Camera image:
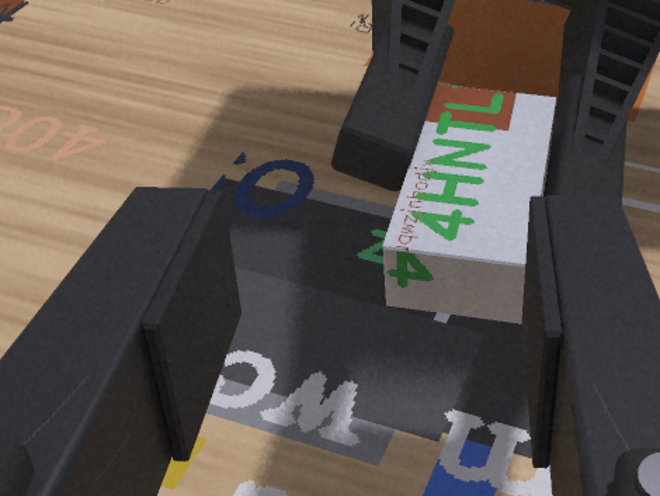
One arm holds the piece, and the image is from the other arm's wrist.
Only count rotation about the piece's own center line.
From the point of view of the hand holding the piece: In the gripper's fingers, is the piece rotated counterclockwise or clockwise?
clockwise
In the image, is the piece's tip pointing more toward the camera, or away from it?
toward
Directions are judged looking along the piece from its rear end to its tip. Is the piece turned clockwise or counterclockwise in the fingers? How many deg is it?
clockwise, 17 deg
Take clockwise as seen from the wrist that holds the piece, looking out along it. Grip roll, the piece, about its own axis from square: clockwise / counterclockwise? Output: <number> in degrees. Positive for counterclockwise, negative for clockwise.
-17
